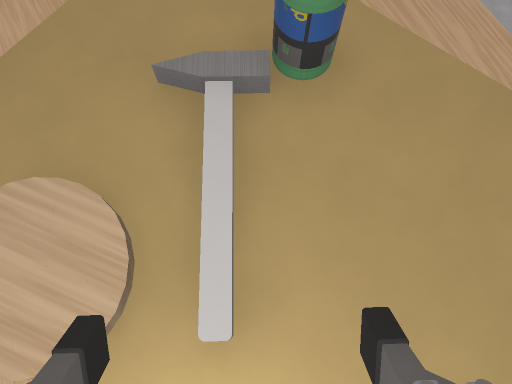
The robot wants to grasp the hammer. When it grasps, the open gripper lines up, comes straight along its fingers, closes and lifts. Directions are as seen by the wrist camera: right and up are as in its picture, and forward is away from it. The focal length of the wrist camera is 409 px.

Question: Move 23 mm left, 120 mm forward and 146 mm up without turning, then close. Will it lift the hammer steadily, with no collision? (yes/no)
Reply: no

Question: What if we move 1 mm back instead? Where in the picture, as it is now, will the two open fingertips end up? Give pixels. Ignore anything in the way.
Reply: (106, 339) and (361, 331)

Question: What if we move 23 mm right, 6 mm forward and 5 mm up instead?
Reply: (172, 319) and (415, 312)

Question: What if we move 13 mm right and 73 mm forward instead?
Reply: (178, 291) and (350, 286)

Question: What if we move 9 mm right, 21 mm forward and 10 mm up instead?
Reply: (147, 297) and (369, 291)

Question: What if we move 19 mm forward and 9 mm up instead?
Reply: (124, 301) and (349, 295)

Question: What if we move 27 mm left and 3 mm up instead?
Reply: (34, 331) and (288, 324)

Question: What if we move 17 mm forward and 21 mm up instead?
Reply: (122, 272) and (350, 266)

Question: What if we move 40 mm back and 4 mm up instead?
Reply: (54, 376) and (397, 366)
